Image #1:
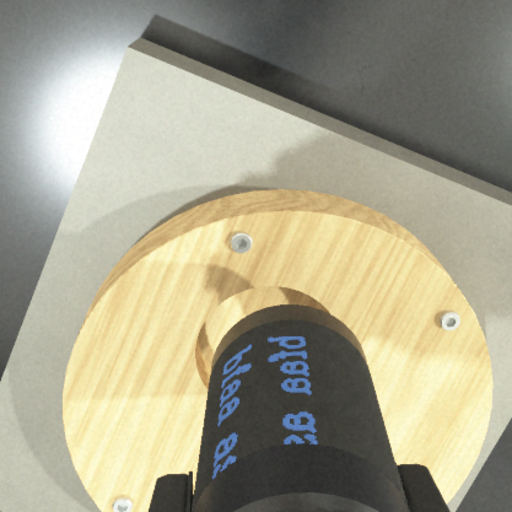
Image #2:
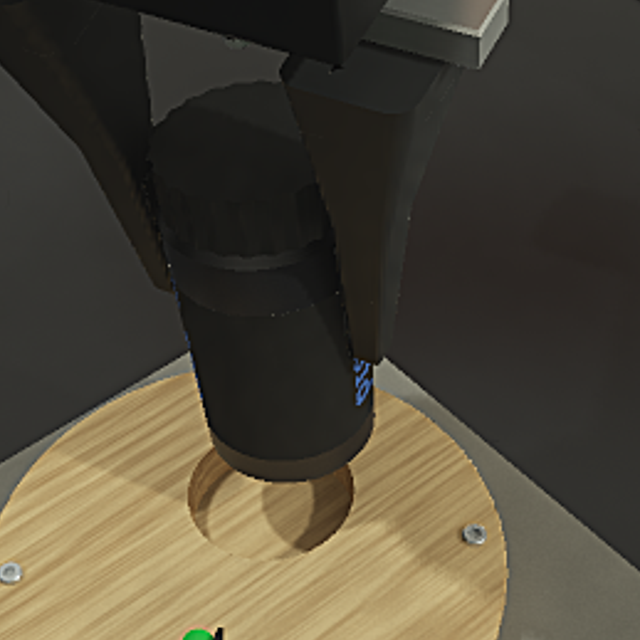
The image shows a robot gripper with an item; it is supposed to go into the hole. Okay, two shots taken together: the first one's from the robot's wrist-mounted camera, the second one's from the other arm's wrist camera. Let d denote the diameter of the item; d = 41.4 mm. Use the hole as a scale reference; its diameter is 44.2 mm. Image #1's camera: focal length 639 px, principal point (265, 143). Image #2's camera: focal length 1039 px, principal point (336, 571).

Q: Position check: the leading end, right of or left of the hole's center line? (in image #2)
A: Right
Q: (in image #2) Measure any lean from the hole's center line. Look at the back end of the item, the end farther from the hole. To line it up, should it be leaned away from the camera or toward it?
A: Toward it
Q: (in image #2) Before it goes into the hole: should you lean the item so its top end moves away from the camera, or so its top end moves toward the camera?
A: toward
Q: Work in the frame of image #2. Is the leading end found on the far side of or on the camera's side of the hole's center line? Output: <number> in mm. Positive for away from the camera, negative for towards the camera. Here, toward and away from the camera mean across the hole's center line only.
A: +4
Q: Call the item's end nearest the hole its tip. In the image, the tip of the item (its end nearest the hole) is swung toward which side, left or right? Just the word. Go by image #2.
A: right
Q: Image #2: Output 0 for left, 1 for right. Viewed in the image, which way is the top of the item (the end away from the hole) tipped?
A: 0
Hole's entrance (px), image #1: (269, 353)
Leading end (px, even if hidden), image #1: (288, 371)
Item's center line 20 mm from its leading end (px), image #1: (292, 421)
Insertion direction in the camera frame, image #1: [-0.06, -0.26, 0.96]
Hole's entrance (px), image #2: (270, 490)
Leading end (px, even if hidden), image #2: (292, 424)
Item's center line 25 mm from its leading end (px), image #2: (281, 350)
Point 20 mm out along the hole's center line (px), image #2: (264, 442)
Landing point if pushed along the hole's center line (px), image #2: (297, 474)
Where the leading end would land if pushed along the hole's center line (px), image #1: (282, 330)
